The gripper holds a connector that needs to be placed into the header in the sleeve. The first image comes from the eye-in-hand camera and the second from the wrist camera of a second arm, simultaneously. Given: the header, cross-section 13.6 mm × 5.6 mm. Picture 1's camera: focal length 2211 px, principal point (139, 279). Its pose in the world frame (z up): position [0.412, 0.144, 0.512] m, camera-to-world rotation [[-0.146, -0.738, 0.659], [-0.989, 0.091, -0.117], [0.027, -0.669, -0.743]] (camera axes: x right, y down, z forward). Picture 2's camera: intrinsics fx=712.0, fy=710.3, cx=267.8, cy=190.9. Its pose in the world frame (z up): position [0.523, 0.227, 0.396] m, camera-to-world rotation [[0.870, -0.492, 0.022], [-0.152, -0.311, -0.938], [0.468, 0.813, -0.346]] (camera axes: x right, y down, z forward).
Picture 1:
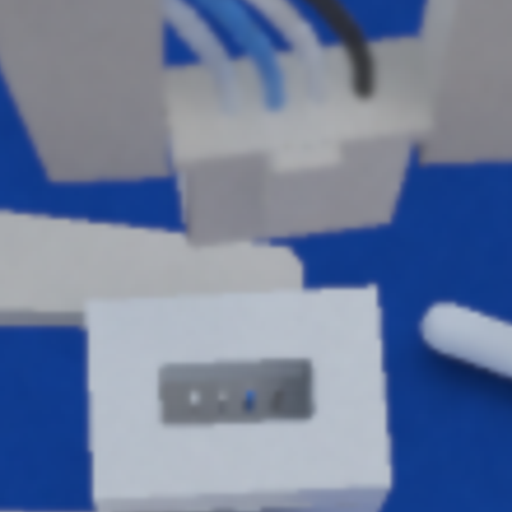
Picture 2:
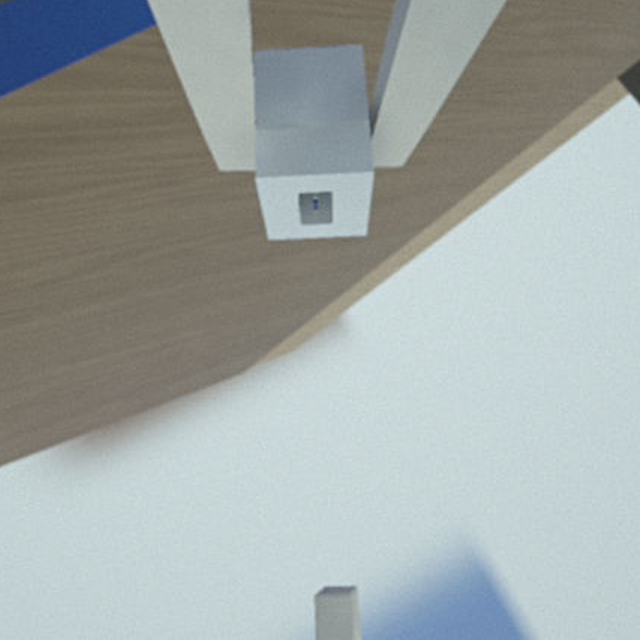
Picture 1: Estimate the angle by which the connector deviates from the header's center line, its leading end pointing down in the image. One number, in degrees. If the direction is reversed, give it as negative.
0
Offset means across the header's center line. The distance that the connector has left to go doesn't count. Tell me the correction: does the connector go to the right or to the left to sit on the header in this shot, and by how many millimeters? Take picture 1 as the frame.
To the left, 2.2 millimeters
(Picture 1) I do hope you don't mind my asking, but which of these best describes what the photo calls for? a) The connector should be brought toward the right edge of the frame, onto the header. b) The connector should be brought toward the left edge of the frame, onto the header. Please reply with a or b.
b
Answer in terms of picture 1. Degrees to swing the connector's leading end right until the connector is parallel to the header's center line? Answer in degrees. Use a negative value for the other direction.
0
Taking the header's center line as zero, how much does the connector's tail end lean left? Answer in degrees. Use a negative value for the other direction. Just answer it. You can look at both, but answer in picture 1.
0
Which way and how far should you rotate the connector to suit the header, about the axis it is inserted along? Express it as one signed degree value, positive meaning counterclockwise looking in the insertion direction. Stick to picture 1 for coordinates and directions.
-5°
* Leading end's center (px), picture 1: (284, 199)
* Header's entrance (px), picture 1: (236, 392)
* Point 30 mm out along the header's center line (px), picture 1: (243, 306)
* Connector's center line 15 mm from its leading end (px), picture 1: (294, 119)
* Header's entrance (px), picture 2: (315, 209)
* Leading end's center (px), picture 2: (336, 589)
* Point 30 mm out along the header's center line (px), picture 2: (325, 393)
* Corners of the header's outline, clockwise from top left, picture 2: (297, 192), (332, 191), (332, 224), (300, 225)
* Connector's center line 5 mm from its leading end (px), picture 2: (339, 632)
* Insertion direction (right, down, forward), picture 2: [-0.02, -0.90, 0.43]
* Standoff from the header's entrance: 55.8 mm
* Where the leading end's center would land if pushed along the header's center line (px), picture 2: (317, 214)
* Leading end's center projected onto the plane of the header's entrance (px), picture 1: (261, 388)
